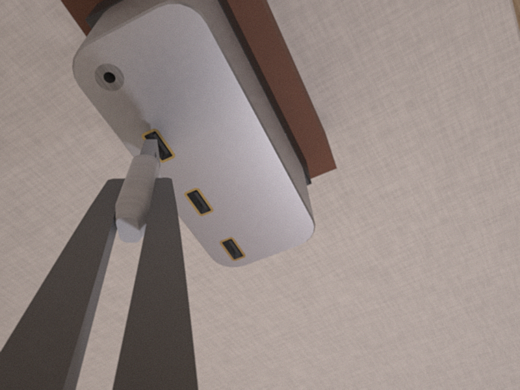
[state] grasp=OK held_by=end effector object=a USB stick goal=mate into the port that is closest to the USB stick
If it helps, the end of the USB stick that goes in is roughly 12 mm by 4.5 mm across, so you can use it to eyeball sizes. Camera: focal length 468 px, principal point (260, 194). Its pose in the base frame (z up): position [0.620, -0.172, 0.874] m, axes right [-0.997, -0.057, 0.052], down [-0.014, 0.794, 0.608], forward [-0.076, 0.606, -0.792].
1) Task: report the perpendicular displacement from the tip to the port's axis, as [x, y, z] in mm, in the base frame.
[-1.3, 0.7, 0.0]
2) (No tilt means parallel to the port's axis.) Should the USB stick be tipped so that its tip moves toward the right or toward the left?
Its tip should move toward the left.
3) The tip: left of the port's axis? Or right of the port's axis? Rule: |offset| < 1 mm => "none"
left
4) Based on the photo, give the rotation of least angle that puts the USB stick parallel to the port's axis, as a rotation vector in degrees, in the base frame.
[1, -2, 0]
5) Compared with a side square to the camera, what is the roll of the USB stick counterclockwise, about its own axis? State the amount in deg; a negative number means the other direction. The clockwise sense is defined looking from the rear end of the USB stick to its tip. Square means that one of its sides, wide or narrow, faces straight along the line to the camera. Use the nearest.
20.9
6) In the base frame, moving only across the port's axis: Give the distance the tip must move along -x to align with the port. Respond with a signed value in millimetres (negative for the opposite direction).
1.3
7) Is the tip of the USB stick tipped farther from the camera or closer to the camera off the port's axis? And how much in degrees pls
closer, 1.4°
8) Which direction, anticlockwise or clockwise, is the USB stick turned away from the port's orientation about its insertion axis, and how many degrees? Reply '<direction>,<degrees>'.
clockwise,26.4
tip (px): (152, 152)
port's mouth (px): (158, 146)
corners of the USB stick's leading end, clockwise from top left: (144, 138), (157, 139), (160, 166), (148, 166)
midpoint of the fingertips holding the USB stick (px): (141, 183)
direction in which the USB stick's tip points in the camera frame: [-0.01, -0.62, 0.79]
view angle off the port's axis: 32.5°
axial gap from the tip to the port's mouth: 6.1 mm
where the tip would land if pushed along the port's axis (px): (155, 144)
